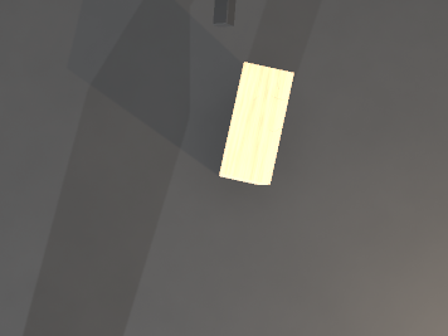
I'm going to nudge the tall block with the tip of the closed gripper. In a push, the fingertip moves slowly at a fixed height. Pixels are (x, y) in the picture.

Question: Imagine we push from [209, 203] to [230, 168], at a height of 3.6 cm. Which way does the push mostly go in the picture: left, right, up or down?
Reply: up

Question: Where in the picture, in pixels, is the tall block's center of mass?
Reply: [252, 130]

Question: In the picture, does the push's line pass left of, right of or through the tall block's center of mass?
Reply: Through it

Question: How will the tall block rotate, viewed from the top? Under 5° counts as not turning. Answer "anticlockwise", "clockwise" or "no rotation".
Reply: no rotation
